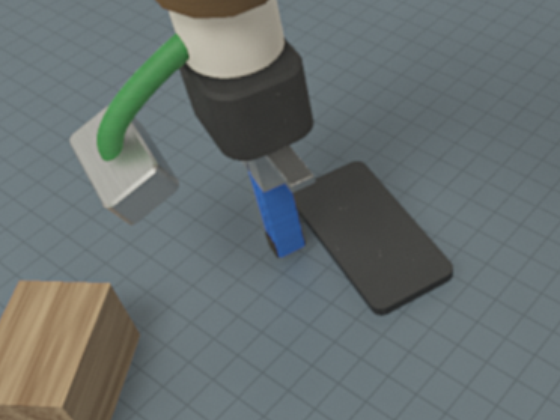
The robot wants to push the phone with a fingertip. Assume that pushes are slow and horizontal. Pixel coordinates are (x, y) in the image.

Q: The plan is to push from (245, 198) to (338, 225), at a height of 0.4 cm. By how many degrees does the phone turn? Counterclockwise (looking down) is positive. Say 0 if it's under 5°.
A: -17
